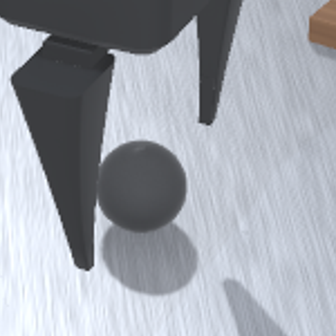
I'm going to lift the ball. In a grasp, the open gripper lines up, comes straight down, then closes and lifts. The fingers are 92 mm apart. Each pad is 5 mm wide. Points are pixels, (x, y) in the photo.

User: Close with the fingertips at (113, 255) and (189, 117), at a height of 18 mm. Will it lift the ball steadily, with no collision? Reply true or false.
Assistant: true
